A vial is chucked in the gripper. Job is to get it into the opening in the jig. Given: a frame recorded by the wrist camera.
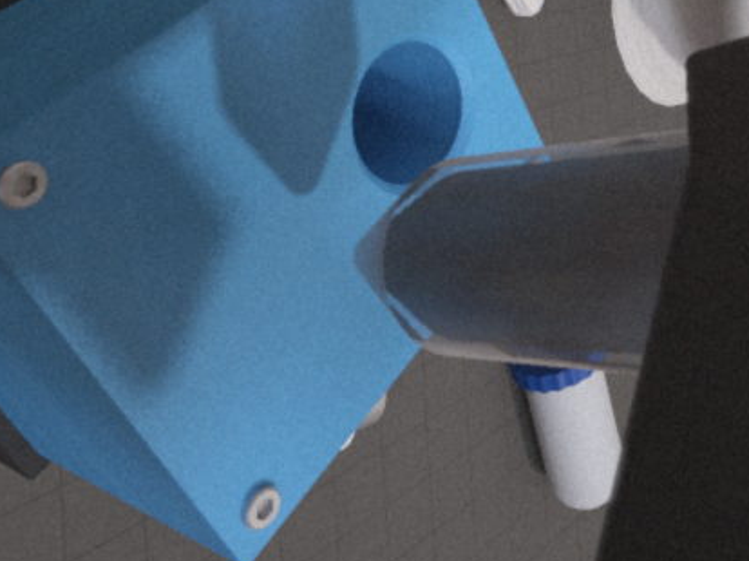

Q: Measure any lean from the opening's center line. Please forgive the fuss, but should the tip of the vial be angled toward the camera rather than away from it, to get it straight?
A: Yes

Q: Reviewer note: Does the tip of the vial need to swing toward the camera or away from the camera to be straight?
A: The tip needs to swing 9.2° toward the camera.

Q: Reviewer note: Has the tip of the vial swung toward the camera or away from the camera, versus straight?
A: The tip has swung 9.2° away from the camera.

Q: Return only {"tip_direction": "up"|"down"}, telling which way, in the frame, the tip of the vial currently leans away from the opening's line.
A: {"tip_direction": "down"}

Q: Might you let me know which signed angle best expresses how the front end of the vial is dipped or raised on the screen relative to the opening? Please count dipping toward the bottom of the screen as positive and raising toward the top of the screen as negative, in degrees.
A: +7.6°

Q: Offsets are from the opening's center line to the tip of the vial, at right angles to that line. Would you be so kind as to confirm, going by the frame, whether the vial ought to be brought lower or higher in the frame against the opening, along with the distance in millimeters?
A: Higher, 21 mm

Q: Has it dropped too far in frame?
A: Yes

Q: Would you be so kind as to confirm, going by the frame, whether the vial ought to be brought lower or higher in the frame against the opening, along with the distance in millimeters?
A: Higher, 21 mm

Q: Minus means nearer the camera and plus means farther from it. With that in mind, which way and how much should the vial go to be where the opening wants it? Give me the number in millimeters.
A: +17 mm
